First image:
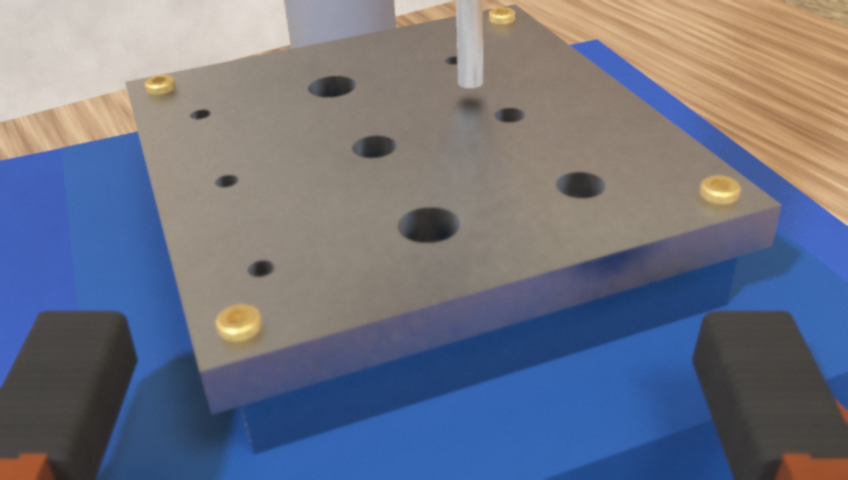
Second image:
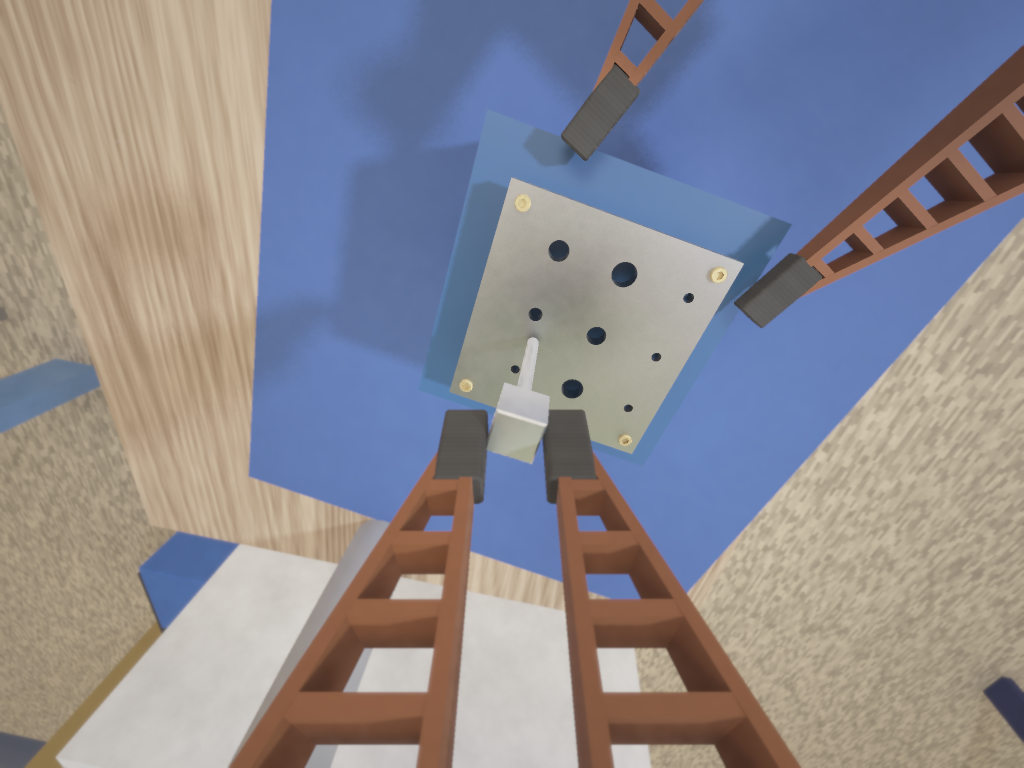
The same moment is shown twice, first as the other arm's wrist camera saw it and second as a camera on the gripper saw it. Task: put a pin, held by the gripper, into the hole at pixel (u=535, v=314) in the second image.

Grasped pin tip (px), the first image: x=470, y=82
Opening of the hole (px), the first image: x=509, y=115
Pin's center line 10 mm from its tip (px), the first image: x=469, y=23
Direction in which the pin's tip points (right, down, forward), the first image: [0.05, 0.80, 0.60]
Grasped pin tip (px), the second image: x=532, y=342
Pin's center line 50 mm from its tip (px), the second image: x=518, y=420
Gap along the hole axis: 2.0 mm
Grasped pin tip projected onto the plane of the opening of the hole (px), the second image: x=533, y=340
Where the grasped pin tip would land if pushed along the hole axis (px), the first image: x=470, y=93
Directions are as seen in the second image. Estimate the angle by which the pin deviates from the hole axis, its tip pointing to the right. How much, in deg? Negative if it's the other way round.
0
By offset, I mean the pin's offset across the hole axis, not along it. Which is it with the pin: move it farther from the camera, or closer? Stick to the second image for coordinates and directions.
Move it closer to the camera, 9.6 mm.
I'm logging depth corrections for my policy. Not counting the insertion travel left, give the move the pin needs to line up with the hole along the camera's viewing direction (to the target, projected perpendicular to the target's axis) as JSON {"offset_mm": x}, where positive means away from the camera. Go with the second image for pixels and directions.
{"offset_mm": -9.6}
